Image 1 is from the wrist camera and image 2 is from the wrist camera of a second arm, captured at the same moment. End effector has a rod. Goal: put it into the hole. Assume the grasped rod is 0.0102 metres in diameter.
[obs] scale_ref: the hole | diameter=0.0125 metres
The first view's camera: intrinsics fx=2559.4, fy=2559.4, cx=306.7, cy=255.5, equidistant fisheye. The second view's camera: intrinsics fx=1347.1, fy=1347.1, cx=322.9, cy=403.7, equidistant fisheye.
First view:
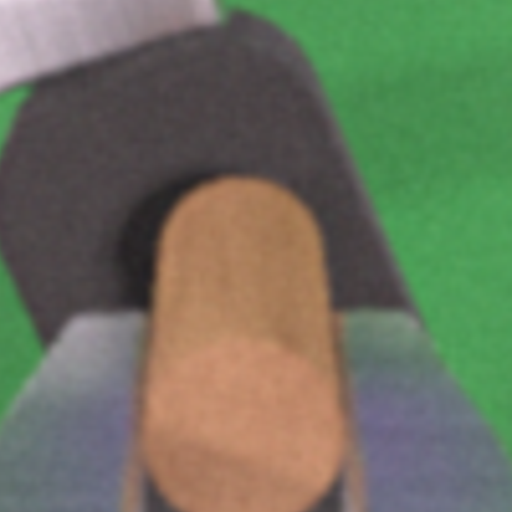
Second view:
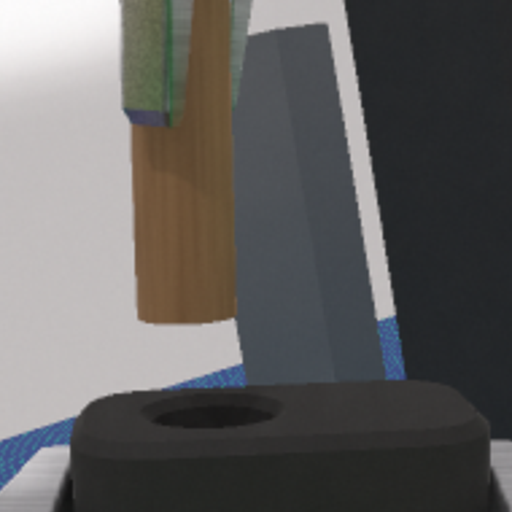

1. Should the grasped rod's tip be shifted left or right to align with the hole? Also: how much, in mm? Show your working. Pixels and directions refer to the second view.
Tip at (187, 316), hole at (212, 409)
Gap along the axis ≈ 9.0 mm
Pushed straight in, it lands at (190, 402)
Its miss has a component of 22.1 px left
Scale that way ≈ 9.81 px/mm
Offset = 22.1 / 9.81 = 2.3 mm
=> Right, 2.3 mm
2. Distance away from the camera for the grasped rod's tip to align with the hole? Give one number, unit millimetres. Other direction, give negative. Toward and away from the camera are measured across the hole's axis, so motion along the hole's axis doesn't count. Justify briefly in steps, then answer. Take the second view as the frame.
The second view: tip at (187, 316), hole at (212, 409)
The first view: tip at (241, 256), hole at (205, 269)
Let g be the gap along the axis, d the offset away from the second view's camera, and s the offset to the right in the second view
s ≈ -2.3 mm
In the second view it looks 9.6 mm out along the axis: 0.97 g + 0.24 d = 9.6
In the first view it looks 2.2 mm across the axis (right is positive): 0.91 d + 0.41 s = 2.2
Solving: g = 9.0 mm, d = 3.5 mm
=> -3.5
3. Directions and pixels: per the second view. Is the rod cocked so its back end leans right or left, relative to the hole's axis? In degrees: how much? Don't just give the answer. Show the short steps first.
Tip at (187, 316)
10 mm back along its center line: (183, 218)
If it were straight, that would be at (183, 218)
The difference has a component of 0.0 px left
At about 9.95 px/mm, that's 0.0 / 9.95 = 0.0 mm
Its back end leans asin(0.0 / 10) = 0° that way
=> 0 degrees
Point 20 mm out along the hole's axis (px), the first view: (202, 358)
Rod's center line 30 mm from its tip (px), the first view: (242, 407)
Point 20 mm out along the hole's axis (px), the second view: (206, 211)
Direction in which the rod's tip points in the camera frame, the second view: [0.02, 0.97, 0.24]
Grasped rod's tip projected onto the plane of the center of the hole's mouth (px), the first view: (240, 220)
